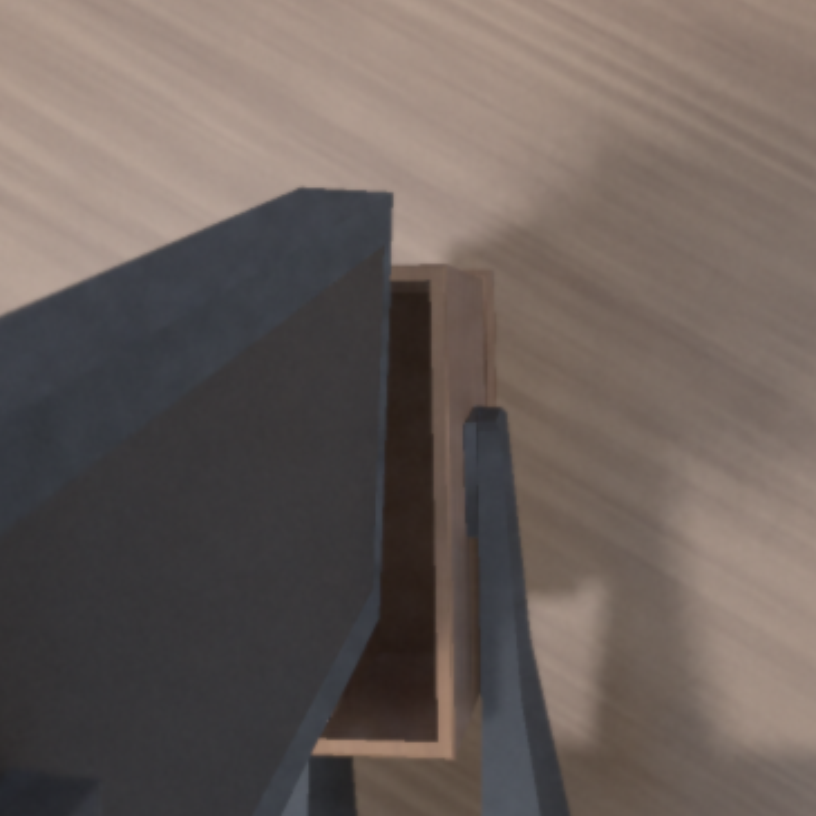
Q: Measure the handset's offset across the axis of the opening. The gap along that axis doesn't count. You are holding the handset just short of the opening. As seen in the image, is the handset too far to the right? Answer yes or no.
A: No
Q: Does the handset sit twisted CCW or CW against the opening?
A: It sits twisted 5° CW.
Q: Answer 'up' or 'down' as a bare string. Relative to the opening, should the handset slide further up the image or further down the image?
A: down
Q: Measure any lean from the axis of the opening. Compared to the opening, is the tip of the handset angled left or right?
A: Right.
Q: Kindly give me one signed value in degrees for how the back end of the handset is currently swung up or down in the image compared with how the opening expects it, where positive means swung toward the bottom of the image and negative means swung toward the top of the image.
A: +12°
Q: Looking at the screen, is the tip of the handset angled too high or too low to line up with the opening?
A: Too high
